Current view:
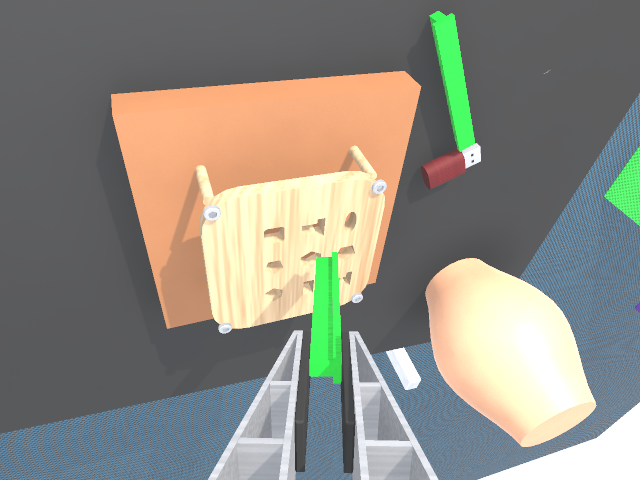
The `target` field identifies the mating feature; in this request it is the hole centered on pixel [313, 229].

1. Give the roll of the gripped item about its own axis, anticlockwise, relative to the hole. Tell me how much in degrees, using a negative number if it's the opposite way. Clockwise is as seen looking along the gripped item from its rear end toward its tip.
0.4
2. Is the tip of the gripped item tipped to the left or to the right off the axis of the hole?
right
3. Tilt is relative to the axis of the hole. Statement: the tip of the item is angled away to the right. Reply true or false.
true
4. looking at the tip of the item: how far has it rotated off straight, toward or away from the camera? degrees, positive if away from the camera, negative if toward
+28.5°
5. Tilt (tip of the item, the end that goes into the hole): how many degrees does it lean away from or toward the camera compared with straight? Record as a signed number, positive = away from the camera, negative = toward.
28.5°
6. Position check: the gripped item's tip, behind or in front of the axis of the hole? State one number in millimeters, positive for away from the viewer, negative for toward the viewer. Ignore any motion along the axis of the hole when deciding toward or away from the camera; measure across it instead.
11
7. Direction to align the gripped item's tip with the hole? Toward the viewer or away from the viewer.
toward
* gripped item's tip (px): [326, 261]
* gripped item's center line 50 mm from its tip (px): [326, 317]
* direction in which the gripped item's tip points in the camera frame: [0.02, -0.37, 0.93]
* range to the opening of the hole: 21.8 cm
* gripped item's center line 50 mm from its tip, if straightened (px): [369, 349]
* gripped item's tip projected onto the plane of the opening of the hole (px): [318, 244]
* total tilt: 30.3°
